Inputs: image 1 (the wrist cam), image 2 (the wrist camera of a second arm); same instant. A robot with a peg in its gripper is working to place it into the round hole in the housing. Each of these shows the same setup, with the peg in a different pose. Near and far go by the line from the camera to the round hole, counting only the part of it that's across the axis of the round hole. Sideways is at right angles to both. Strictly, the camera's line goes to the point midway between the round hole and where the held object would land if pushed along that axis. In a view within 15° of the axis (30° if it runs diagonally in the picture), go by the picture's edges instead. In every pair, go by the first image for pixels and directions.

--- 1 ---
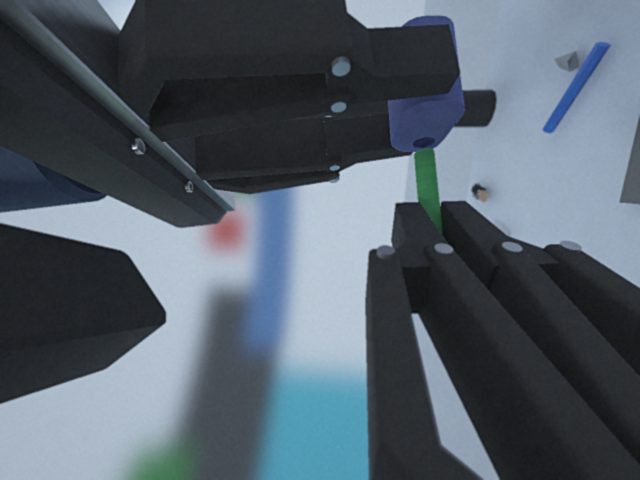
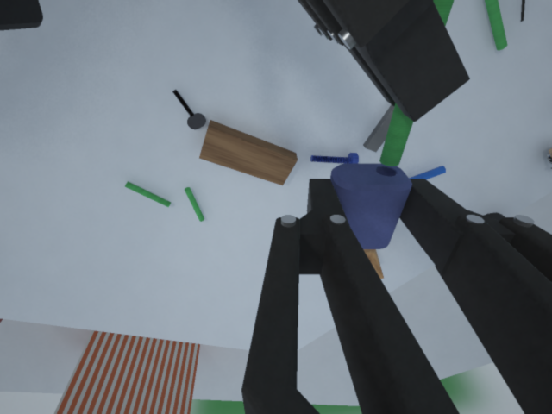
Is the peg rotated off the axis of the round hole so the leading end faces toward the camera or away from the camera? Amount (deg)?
0°
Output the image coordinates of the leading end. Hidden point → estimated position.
(424, 153)
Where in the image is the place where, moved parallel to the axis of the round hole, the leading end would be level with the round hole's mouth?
(423, 143)

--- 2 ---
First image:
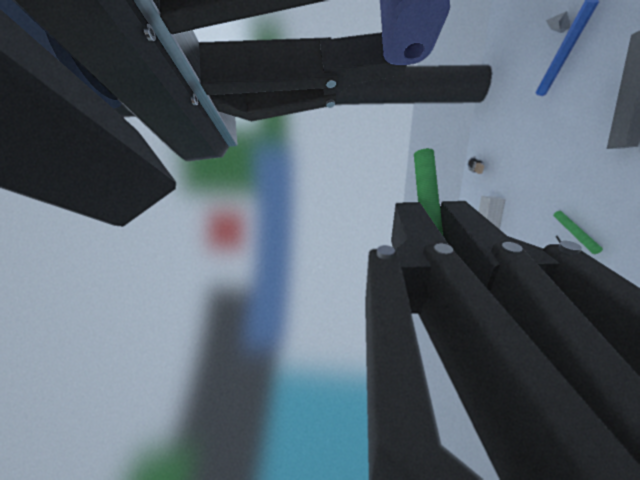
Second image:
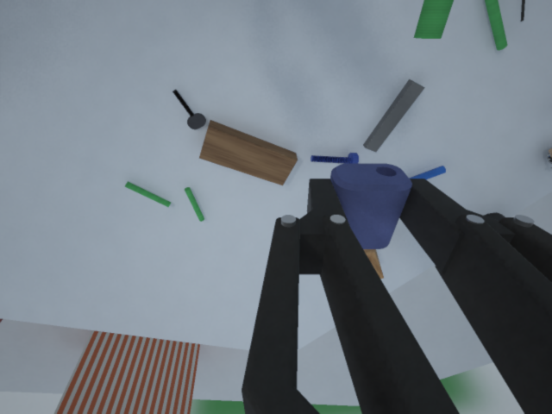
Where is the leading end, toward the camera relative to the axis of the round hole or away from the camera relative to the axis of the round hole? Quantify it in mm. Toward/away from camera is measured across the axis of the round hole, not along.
0.0 mm
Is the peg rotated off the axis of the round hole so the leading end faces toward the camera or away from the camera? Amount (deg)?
0°
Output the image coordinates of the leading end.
(423, 153)
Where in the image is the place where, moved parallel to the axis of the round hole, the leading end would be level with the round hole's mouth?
(413, 51)

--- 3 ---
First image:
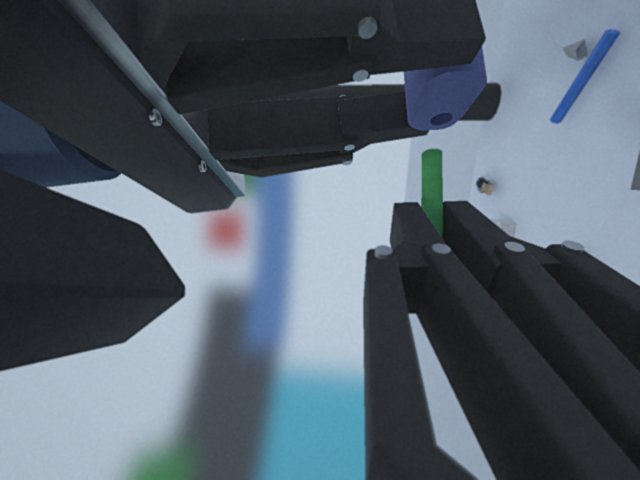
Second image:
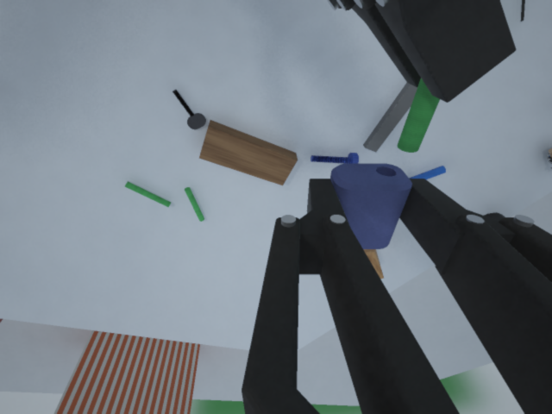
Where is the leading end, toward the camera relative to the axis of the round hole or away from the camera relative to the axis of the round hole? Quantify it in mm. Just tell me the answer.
1.8 mm away
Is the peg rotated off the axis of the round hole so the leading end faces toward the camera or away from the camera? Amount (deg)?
3° away
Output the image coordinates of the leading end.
(431, 153)
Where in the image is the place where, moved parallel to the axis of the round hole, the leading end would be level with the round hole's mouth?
(429, 125)

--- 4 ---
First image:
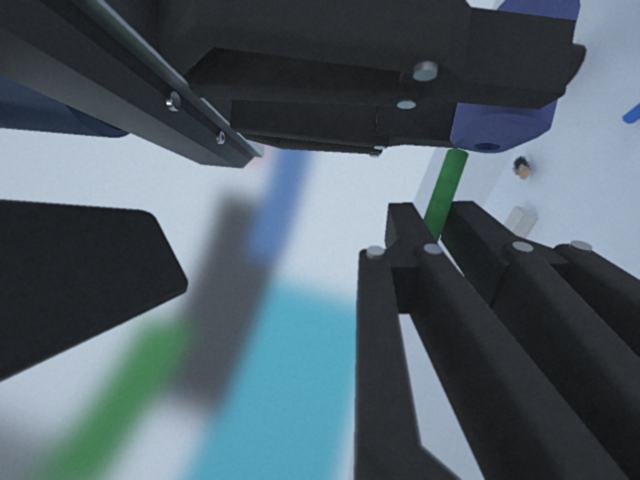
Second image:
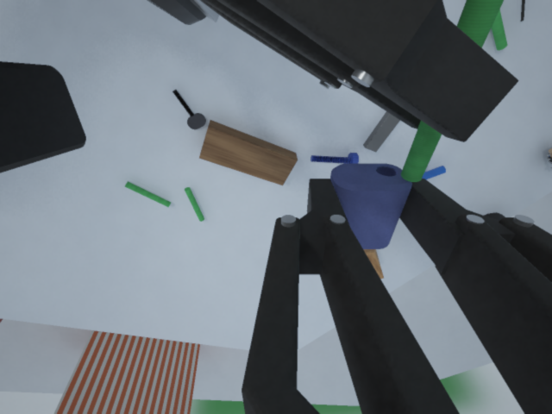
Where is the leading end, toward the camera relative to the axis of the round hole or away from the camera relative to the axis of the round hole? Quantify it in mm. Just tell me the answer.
4.0 mm away
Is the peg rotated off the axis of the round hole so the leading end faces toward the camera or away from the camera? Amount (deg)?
6° away
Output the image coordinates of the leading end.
(457, 153)
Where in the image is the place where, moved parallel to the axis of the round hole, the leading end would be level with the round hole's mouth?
(458, 148)

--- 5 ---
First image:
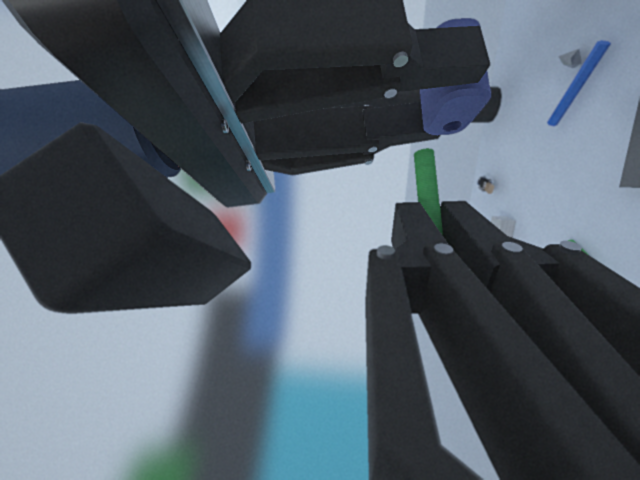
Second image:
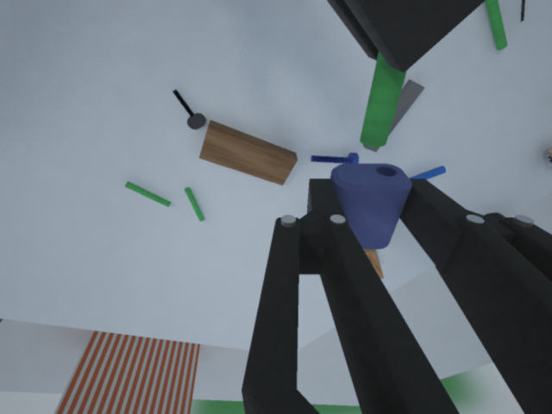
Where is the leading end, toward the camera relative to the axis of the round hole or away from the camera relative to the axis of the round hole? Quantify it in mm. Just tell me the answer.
24.3 mm toward
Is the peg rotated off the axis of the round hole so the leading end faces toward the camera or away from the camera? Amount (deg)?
0°
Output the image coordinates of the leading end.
(423, 153)
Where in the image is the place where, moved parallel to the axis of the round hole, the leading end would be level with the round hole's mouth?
(418, 103)
